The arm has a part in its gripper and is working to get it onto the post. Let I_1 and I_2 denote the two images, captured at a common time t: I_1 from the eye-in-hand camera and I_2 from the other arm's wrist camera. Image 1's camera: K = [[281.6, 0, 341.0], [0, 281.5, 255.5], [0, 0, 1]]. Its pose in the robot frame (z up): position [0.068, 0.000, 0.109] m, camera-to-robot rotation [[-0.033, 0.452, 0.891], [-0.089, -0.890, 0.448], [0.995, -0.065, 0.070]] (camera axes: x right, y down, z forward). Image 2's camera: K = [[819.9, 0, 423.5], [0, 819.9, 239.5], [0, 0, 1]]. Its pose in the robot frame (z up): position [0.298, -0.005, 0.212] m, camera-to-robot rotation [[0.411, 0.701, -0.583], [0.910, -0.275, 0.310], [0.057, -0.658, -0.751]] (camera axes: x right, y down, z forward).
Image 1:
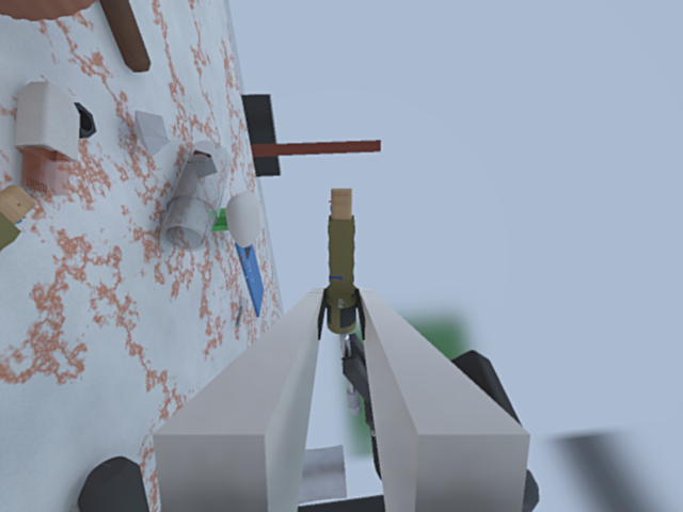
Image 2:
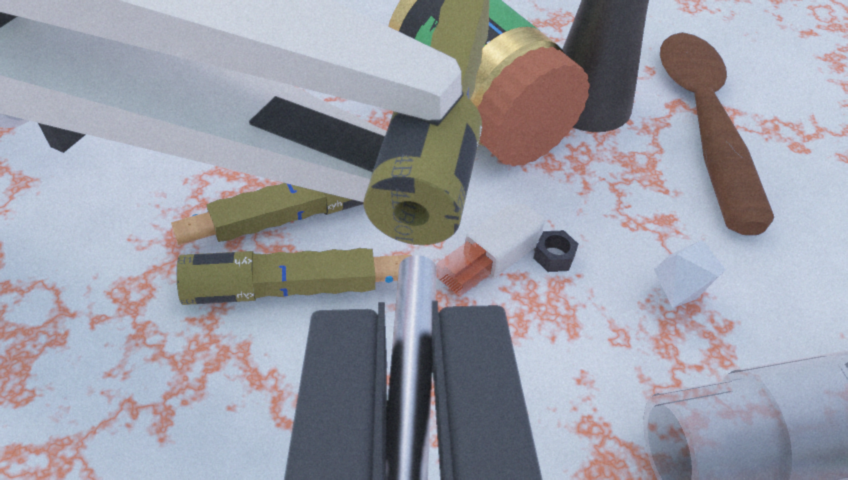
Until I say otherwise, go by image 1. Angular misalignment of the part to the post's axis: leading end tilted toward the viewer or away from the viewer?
toward
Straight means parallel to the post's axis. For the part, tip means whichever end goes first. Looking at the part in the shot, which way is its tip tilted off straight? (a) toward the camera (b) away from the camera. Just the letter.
a
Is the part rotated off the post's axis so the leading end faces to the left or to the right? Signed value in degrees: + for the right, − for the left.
-7
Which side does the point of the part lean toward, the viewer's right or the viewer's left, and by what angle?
The viewer's left, 7°
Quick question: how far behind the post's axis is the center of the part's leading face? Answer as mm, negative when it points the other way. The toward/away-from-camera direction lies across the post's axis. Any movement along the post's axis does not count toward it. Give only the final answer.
-1.5
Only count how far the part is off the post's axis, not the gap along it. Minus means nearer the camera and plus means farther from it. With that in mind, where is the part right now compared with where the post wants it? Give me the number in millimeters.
-1.5 mm
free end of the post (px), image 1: (343, 335)
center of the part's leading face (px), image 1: (341, 324)
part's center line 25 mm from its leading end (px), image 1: (341, 285)
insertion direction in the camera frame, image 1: [0.10, 0.80, 0.60]
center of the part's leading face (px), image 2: (411, 213)
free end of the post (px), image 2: (418, 264)
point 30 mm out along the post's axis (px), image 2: (425, 142)
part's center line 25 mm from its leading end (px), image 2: (440, 111)
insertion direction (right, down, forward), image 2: [-0.04, 0.68, -0.73]
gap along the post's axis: 11.4 mm
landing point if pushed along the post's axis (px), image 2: (407, 264)
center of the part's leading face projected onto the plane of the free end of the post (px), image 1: (343, 337)
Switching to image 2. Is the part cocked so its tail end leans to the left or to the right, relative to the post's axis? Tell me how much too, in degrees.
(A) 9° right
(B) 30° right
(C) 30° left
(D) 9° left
A
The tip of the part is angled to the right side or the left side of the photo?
It is angled to the left side.
